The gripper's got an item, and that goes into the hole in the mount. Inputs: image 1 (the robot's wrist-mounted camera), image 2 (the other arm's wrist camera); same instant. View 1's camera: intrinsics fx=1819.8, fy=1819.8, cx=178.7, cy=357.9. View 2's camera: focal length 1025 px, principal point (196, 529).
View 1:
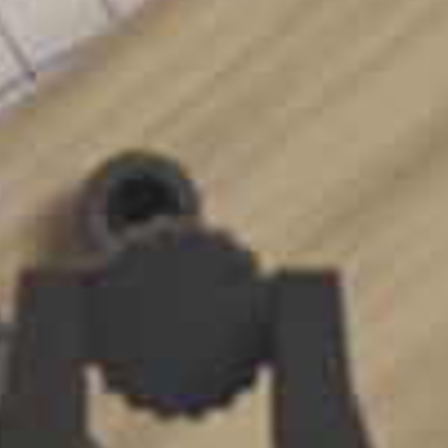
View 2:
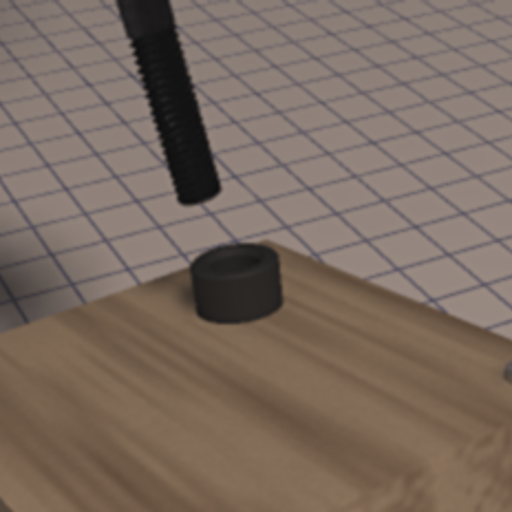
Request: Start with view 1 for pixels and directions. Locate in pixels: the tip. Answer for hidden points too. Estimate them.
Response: (179, 239)
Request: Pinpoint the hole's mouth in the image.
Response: (137, 211)
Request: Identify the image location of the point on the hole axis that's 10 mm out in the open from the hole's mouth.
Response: (128, 211)
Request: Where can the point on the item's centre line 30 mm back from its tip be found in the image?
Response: (179, 301)
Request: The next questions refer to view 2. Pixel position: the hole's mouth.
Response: (233, 258)
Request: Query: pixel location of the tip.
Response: (200, 196)
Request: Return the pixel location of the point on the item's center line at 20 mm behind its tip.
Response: (150, 27)
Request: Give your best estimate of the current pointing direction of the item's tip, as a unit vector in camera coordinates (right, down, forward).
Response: [0.28, 0.75, 0.59]
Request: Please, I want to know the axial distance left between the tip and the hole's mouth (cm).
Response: 1.02 cm
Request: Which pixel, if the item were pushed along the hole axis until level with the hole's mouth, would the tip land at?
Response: (210, 274)
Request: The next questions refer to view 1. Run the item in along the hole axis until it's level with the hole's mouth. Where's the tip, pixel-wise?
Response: (186, 238)
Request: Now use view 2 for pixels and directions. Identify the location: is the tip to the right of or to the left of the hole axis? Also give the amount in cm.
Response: left, 0.33 cm
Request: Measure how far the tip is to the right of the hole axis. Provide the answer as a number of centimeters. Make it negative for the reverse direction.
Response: -0.33
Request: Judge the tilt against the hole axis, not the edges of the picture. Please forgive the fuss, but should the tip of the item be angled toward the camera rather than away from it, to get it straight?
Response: Yes
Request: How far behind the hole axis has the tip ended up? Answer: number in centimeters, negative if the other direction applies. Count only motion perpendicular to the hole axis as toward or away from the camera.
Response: -0.43
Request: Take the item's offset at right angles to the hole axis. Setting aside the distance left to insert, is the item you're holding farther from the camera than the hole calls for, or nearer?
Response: Nearer
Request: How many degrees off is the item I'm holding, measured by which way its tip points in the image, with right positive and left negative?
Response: 9°
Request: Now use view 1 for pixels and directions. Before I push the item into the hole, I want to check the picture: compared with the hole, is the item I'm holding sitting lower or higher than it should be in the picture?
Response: lower
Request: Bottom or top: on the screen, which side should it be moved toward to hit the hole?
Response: top
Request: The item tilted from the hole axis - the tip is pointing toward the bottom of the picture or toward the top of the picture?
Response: up
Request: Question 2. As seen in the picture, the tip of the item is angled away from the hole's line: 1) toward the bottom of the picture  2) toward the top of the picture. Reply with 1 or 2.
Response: 2
